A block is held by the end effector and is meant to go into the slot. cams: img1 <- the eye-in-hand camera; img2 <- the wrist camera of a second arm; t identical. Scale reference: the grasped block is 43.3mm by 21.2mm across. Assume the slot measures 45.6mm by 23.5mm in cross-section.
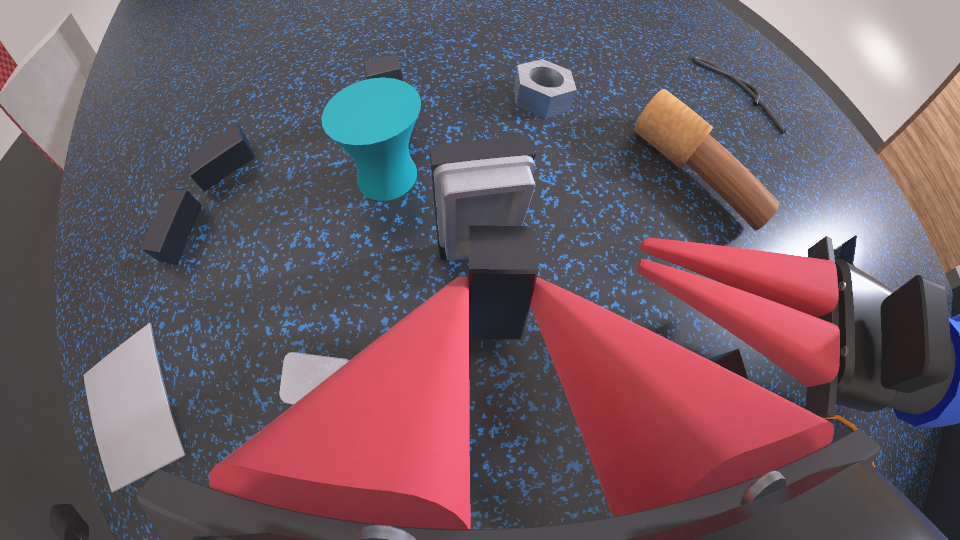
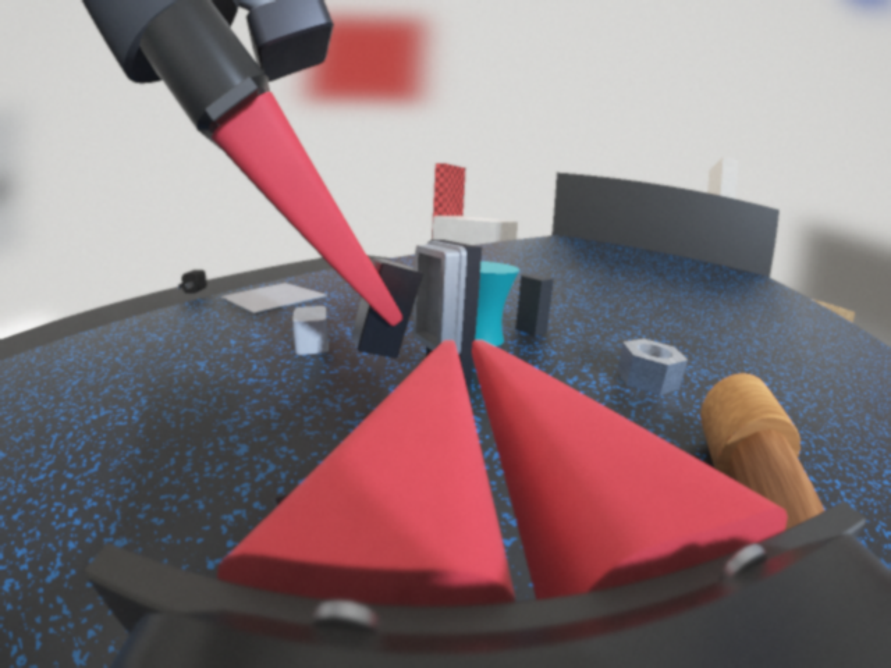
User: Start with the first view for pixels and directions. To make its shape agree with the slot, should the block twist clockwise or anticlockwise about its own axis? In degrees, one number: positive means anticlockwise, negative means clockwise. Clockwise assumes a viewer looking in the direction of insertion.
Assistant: -0.1
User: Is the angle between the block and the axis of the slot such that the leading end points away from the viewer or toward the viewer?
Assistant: away
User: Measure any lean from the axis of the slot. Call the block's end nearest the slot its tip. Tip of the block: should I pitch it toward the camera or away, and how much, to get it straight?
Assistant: Toward, 18.8°
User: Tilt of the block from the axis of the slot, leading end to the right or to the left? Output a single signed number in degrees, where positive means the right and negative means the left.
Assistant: 7.4
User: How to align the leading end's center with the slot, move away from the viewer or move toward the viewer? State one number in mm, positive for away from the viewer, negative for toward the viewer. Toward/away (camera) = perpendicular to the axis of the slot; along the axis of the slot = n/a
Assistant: -5
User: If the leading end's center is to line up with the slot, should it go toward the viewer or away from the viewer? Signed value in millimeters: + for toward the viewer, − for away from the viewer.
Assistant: 5
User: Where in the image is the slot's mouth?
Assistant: [485, 227]
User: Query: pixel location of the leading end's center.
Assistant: [496, 265]
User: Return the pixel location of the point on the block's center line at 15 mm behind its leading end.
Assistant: [498, 297]
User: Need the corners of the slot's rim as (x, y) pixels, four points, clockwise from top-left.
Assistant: [455, 198], [524, 190], [507, 249], [455, 257]
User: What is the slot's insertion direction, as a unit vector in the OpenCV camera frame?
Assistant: [-0.19, -0.91, 0.37]
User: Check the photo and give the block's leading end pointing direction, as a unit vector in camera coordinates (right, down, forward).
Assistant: [-0.02, -0.77, 0.64]
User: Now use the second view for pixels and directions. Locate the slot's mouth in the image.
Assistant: [427, 298]
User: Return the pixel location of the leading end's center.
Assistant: [404, 311]
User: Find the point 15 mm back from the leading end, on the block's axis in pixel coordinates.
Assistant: [376, 304]
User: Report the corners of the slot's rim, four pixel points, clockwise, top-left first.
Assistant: [418, 252], [441, 258], [437, 347], [415, 333]
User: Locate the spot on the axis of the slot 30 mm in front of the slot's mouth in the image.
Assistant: [373, 304]
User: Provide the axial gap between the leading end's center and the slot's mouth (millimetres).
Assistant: 14 mm
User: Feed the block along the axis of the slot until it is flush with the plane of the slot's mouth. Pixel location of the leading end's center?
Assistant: [429, 308]
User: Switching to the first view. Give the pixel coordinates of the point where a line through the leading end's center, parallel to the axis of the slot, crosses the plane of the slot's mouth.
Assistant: [489, 233]
